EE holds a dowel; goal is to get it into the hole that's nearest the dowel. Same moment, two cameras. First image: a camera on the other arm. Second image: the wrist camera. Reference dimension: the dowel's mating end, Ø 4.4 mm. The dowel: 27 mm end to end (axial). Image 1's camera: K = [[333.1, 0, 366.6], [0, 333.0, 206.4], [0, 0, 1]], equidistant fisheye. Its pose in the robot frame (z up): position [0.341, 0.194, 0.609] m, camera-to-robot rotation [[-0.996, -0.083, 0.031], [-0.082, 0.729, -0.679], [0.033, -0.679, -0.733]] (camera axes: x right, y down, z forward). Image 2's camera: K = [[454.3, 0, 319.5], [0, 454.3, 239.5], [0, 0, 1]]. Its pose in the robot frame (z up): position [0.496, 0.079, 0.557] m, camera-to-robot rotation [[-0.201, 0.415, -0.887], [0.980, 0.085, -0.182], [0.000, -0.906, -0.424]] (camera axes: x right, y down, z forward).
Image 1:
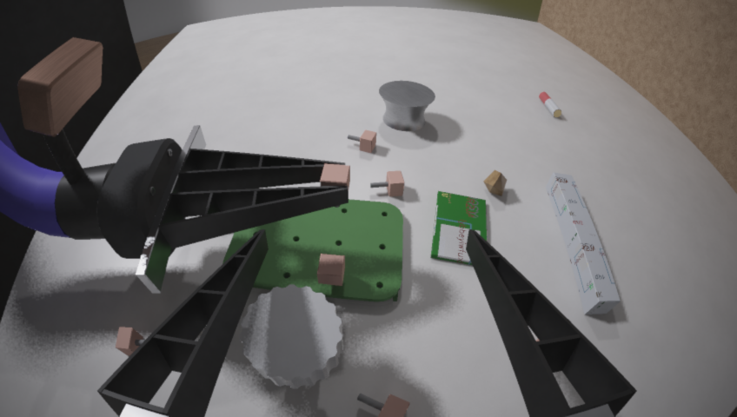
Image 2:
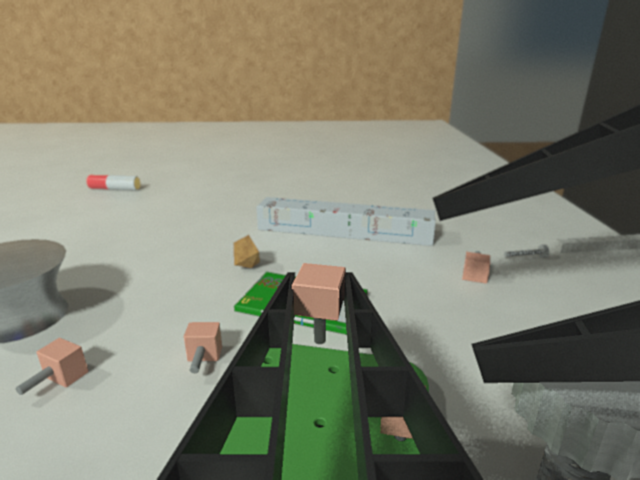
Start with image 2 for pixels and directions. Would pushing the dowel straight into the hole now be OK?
Yes. It's lined up and straight, so push it straight in.
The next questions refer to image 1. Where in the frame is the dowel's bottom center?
(336, 205)
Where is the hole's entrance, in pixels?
(338, 242)
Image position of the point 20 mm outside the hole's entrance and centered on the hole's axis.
(337, 225)
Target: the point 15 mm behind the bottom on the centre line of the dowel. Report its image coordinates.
(336, 188)
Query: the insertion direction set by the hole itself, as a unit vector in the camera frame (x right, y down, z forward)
[-0.03, 0.68, 0.73]
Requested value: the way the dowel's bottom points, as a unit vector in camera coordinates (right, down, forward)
[-0.03, 0.68, 0.74]
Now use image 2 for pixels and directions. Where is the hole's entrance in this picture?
(320, 422)
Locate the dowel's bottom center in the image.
(319, 341)
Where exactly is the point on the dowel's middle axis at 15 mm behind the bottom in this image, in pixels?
(319, 306)
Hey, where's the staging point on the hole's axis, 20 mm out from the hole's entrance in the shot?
(320, 383)
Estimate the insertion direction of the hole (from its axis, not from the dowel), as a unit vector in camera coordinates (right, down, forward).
[0.00, 0.91, 0.42]
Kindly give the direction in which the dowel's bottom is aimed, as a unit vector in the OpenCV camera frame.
[0.00, 0.91, 0.42]
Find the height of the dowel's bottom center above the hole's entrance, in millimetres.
39.6
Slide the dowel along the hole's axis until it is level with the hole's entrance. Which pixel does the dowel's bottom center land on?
(319, 422)
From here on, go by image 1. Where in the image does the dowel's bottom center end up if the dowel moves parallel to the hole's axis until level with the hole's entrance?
(338, 242)
